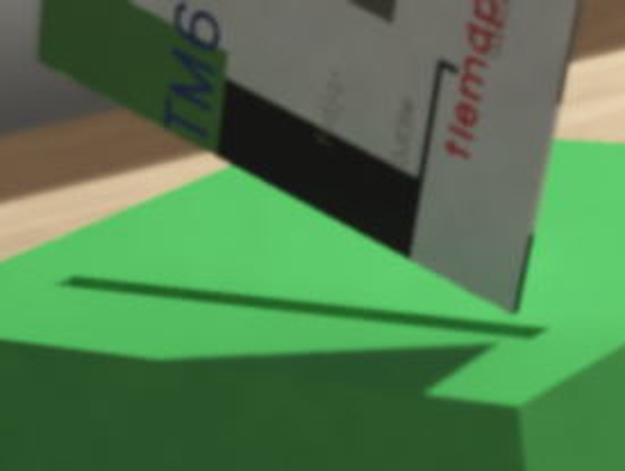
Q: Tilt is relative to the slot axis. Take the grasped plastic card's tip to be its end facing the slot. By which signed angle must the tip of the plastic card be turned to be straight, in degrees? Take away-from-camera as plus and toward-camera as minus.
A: -14°
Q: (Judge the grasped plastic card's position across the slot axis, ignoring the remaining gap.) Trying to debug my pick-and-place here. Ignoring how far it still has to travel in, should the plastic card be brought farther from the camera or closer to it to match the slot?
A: Farther
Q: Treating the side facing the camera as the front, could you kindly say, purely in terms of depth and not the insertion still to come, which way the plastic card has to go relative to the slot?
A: Toward the back
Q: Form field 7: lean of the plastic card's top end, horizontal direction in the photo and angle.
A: Right, 15°
